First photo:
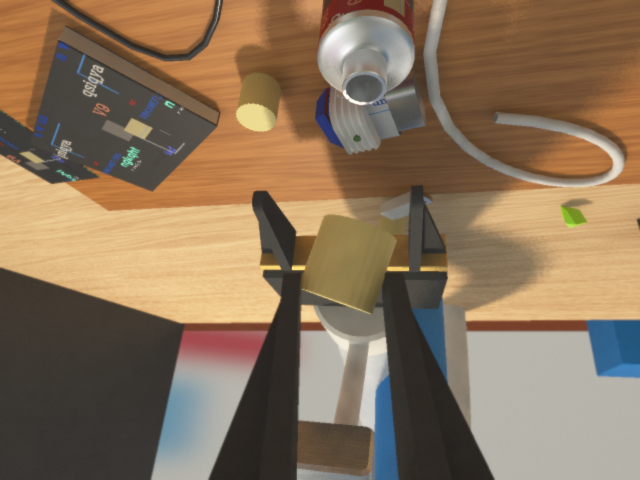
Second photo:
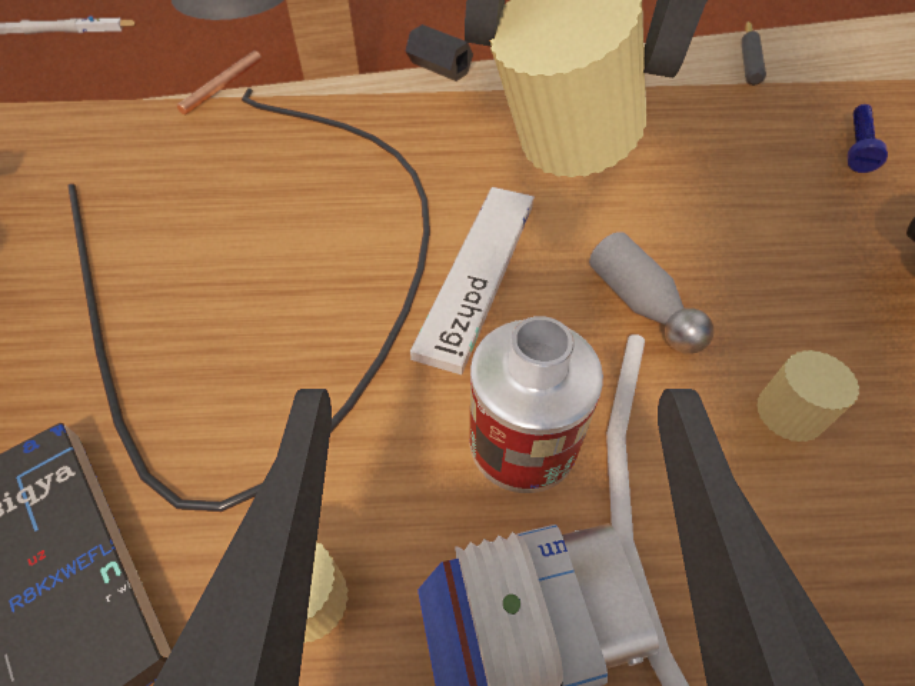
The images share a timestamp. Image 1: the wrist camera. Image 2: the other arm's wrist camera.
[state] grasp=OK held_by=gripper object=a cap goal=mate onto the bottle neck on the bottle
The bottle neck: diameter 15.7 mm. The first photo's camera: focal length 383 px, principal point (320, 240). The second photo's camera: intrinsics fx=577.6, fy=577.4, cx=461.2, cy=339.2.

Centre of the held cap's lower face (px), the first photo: (359, 229)
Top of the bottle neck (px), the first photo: (364, 89)
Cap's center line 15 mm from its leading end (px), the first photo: (342, 279)
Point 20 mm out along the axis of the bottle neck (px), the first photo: (362, 134)
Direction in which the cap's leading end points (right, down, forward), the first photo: [0.34, -0.93, 0.15]
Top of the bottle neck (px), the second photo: (542, 340)
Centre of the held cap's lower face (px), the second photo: (581, 127)
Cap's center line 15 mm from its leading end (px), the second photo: (569, 55)
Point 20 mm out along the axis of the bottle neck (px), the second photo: (552, 286)
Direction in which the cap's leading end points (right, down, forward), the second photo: [0.31, 0.41, 0.86]
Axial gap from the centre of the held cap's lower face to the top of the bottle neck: 56.7 mm
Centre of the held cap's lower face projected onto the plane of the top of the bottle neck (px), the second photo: (544, 326)
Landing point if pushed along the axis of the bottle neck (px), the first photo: (365, 79)
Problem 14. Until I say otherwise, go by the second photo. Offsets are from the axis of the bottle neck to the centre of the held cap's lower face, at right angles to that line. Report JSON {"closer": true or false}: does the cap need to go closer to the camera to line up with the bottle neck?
{"closer": true}
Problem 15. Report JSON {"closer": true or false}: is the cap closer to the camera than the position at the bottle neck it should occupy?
{"closer": false}
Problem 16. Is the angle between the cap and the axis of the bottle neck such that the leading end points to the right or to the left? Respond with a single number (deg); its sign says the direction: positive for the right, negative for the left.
+15
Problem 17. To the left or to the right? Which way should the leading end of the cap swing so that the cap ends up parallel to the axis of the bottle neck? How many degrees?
Left, 15°
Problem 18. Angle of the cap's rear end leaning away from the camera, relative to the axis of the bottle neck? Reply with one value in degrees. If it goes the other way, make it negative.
-15
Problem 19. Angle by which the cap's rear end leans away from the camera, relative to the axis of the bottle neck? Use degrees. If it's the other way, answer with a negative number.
-15
